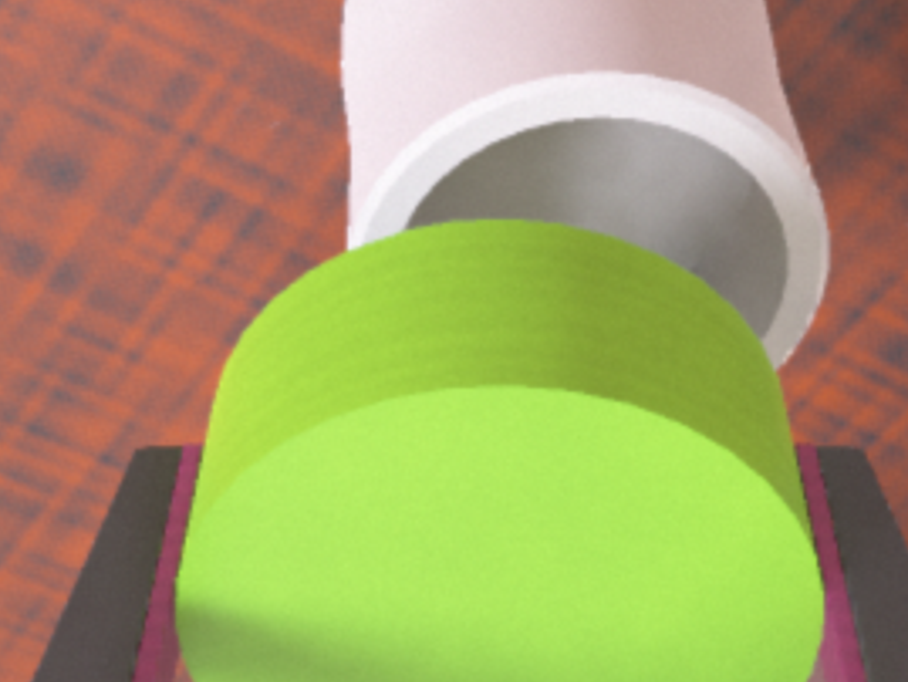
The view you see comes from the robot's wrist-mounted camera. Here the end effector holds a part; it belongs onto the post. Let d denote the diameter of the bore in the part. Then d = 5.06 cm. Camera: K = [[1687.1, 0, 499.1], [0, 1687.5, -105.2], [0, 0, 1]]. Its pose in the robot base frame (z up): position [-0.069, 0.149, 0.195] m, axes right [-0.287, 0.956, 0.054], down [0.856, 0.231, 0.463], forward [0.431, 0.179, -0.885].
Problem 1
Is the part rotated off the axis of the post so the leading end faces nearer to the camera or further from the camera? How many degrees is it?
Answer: 0°
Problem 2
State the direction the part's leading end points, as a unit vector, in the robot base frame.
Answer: [-0.02, 0.05, -1.00]
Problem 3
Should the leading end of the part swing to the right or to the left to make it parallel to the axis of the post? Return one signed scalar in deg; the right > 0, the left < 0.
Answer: -3
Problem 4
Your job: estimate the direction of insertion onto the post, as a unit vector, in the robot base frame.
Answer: [0.00, 0.00, -1.00]
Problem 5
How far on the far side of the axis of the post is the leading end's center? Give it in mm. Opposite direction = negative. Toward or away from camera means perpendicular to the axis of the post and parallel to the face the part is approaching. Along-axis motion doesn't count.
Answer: 4.7
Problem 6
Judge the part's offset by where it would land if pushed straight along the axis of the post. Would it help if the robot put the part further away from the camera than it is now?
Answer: No
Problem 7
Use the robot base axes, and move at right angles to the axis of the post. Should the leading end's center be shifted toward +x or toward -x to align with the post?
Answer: -x
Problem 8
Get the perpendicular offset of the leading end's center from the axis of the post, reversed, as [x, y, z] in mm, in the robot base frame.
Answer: [-8.4, 8.0, 0.0]
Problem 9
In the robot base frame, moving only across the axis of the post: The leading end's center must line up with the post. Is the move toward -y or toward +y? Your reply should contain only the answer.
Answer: +y
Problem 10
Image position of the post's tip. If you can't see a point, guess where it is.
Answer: (590, 281)
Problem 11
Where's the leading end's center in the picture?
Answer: (499, 445)
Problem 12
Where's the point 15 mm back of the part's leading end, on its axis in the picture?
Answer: (499, 575)
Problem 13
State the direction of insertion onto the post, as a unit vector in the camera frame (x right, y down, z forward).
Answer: [-0.05, -0.46, 0.88]
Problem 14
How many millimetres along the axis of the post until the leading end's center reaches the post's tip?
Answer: 16.0 mm
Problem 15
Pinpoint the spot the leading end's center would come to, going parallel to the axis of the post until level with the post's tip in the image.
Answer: (491, 328)
